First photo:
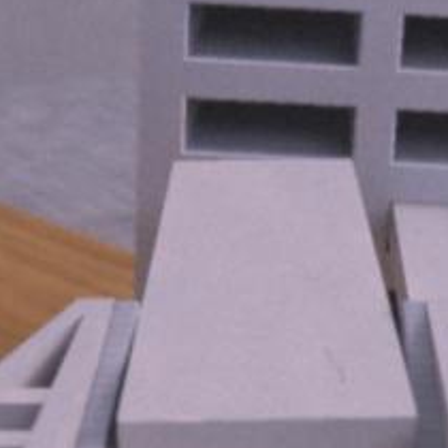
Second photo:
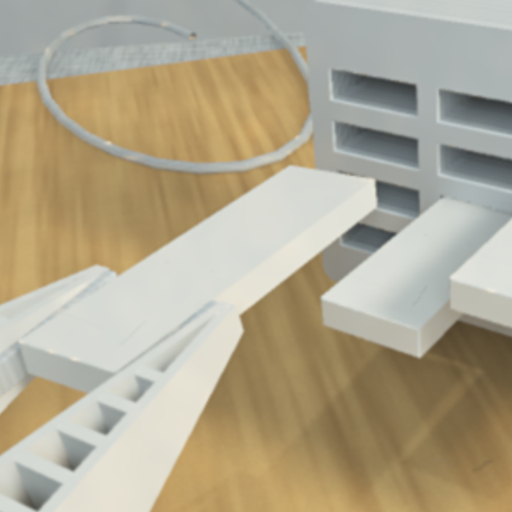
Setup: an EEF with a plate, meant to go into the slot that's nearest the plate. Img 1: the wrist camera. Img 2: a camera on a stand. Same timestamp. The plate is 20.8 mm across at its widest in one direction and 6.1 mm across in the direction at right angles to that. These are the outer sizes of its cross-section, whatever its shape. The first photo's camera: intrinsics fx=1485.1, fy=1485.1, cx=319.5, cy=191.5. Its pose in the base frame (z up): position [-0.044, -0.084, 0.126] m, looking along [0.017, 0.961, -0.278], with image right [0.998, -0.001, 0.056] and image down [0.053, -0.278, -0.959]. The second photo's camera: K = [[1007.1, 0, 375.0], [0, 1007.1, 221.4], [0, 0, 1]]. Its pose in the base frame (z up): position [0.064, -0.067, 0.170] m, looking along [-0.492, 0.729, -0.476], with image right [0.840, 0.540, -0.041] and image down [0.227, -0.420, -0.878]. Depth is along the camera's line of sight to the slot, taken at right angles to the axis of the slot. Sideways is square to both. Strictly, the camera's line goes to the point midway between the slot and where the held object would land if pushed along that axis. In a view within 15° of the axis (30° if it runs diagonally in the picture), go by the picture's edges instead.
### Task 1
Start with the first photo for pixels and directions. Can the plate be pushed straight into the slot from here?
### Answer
No. Tilt the plate's rear end 2.3° left, pivoting on its leading end. Turn it 3.2° clockwise, as seen from its rear end. Move the plate 2.7 mm up in the image. Then guide it straight in.
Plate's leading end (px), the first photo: (263, 184)
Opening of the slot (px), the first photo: (269, 129)
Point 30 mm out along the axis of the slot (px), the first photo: (260, 195)
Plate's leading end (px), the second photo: (333, 185)
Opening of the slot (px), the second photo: (374, 145)
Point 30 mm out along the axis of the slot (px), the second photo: (292, 200)
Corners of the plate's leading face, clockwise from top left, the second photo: (290, 165), (374, 178), (377, 206), (293, 191)
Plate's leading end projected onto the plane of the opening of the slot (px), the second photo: (375, 156)
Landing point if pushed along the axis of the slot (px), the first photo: (267, 150)
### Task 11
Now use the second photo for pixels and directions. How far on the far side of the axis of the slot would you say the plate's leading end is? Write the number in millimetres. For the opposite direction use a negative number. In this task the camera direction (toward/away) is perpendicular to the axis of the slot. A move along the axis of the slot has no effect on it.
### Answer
1.8
